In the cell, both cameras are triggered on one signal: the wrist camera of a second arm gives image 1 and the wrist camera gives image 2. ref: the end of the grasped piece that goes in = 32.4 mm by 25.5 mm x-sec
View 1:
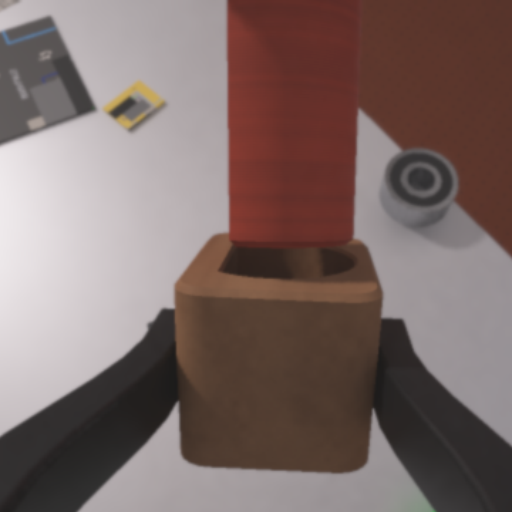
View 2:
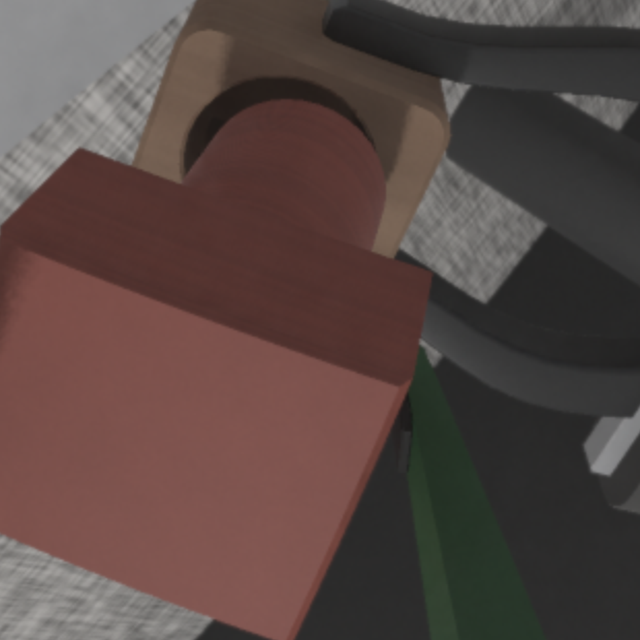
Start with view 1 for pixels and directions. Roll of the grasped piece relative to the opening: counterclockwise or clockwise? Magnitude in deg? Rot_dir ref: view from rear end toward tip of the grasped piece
Counterclockwise, 5°

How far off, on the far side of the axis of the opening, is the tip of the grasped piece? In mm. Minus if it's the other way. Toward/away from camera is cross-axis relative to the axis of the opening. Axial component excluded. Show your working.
View 1: tip at [276, 242], opening at [276, 256]
View 2: tip at [294, 184], opening at [277, 168]
Let g be the gap along the axis, d the offset away from view 1's camera, and s the offset to the right in view 1
s ≈ -0.1 mm
In view 1 it looks 3.0 mm out along the axis: 0.97 g + 0.24 d = 3.0
In view 2 it looks 3.4 mm across the axis (right is positive): -0.99 d + 0.15 s = 3.4
Solving: g = 3.9 mm, d = -3.4 mm
Answer: -3.4

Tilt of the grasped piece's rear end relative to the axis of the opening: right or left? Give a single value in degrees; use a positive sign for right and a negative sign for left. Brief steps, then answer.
Tip at [276, 242]
30 mm back along its center line: [277, 89]
If it were straight, that would be at [279, 87]
The difference has a component of 2.6 px left
At about 5.11 px/mm, that's 2.6 / 5.11 = 0.5 mm
Its rear end leans asin(0.5 / 30) = 1° that way, so its tip points right
Answer: -1

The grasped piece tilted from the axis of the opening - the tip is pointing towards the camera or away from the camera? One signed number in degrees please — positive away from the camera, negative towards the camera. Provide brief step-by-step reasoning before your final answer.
If it were straight, the grasped piece would be seen about 77° from end-on
It's seen about 86° from end-on
Its rear end leans 86 - 77 = 9° away from the camera, so its tip points towards the camera
Answer: -9

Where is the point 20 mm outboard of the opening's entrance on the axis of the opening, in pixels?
[278, 161]

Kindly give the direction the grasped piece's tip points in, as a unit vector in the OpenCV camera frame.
[-0.02, 0.97, 0.23]

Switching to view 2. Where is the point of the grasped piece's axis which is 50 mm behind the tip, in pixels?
[219, 334]

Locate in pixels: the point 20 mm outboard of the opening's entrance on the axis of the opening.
[269, 221]

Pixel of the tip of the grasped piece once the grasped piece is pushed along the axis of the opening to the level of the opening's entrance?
[296, 174]

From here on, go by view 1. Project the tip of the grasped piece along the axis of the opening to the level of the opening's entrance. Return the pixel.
[275, 260]

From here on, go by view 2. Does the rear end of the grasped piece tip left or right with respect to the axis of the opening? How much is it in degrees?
Left, 9°
